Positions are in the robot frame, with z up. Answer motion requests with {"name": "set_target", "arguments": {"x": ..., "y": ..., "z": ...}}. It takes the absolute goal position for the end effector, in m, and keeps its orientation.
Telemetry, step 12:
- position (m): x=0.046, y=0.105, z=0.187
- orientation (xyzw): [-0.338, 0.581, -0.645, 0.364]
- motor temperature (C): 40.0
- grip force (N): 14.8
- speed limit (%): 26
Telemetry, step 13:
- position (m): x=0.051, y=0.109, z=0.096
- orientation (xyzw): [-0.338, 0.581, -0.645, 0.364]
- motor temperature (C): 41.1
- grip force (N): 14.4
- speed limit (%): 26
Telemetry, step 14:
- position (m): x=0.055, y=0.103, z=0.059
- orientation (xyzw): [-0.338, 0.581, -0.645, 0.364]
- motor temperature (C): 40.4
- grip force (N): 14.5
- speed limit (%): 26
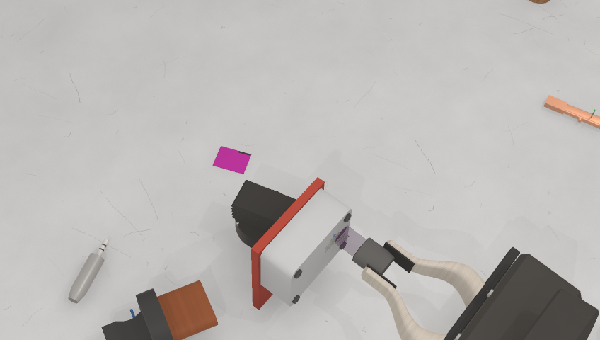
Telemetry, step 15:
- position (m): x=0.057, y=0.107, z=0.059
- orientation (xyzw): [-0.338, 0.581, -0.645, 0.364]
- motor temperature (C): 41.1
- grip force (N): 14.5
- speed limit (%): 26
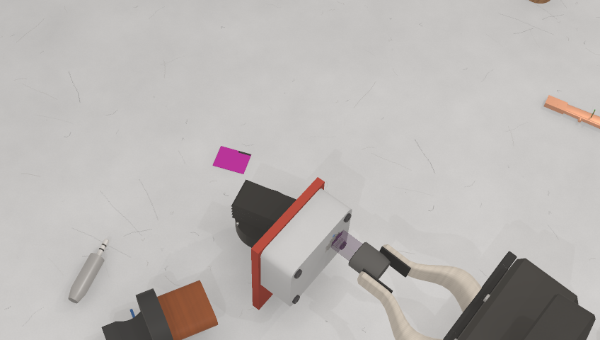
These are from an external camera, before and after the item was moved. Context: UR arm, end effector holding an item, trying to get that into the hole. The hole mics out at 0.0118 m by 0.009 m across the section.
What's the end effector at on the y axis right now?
0.107 m

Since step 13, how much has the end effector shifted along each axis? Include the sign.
x=0.006, y=-0.002, z=-0.037
